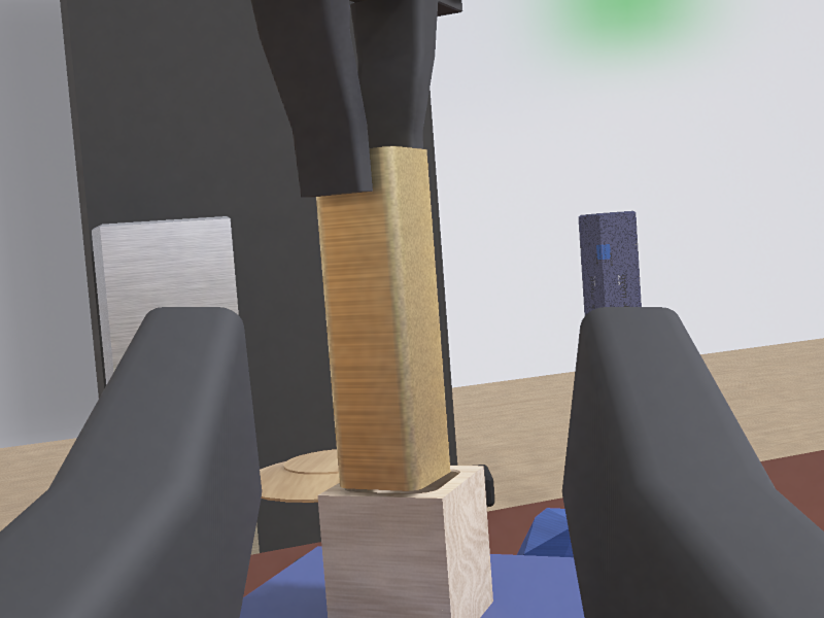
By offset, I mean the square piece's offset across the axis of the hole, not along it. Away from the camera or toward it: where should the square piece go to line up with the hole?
Away from it
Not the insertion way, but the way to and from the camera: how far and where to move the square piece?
5 mm farther from the camera
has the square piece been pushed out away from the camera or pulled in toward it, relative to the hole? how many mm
pulled in toward the camera, 5 mm
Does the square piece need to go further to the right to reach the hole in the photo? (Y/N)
Y
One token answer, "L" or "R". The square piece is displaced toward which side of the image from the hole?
L
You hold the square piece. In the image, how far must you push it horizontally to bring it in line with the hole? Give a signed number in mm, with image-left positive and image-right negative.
-2 mm
